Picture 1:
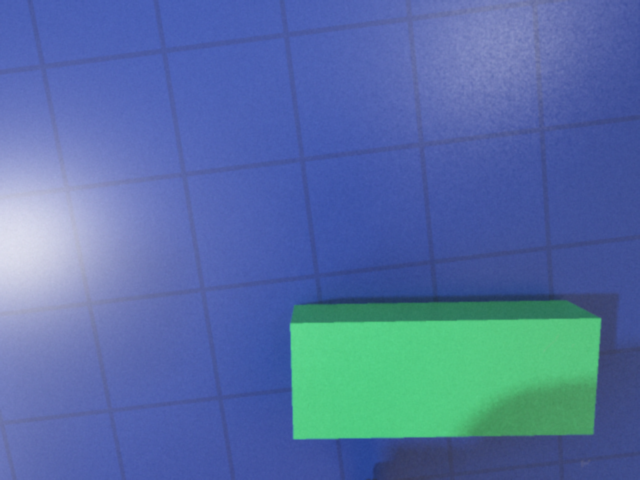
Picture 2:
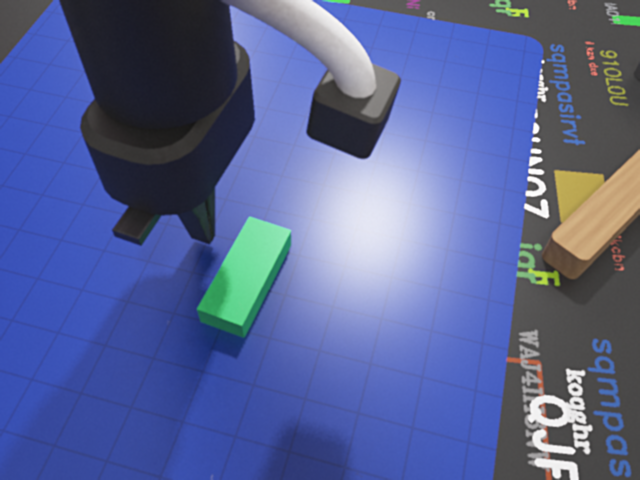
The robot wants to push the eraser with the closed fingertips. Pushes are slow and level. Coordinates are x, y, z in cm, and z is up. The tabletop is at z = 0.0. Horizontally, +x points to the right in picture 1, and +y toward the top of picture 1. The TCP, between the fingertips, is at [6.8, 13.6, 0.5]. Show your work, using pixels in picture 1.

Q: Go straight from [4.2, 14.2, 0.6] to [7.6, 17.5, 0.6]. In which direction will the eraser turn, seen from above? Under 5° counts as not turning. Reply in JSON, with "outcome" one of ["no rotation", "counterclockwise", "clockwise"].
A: Center of mass: [436, 366]
Path: [253, 477] to [413, 331]
Looking along the push, its line passes 0.9 cm left of the center of mass.
Pushing on the left turns it clockwise.
Answer: {"outcome": "clockwise"}
